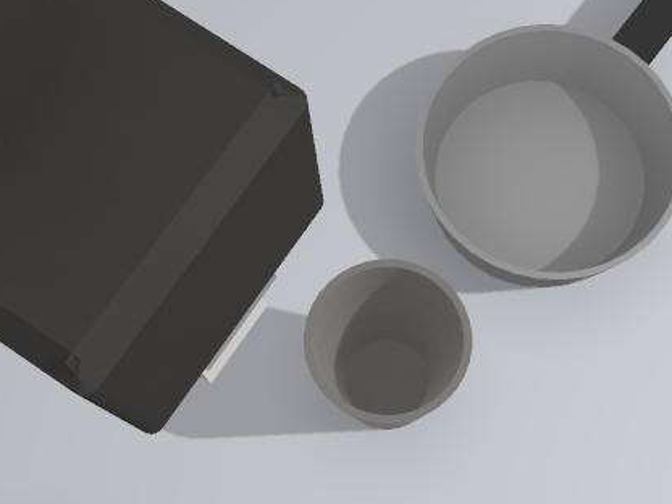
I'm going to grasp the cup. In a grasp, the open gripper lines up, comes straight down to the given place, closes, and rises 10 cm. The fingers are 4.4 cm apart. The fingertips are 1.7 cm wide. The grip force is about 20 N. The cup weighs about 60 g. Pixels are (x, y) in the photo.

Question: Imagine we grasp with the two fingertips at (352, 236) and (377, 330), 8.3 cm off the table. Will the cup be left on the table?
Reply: No
